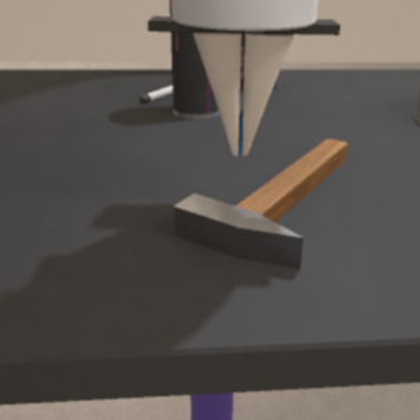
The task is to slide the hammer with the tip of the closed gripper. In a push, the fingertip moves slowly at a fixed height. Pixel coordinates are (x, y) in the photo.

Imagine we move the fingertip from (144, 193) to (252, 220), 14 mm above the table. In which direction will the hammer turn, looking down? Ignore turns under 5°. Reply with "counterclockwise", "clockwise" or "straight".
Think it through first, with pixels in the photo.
In the photo, it goes mostly right.
The center of mass is at (237, 222). Projected to the push's height, it's at (237, 217).
The push's line passes through the center of mass.
Pushing right, through the center of mass, slides it with almost no turn.
Answer: straight
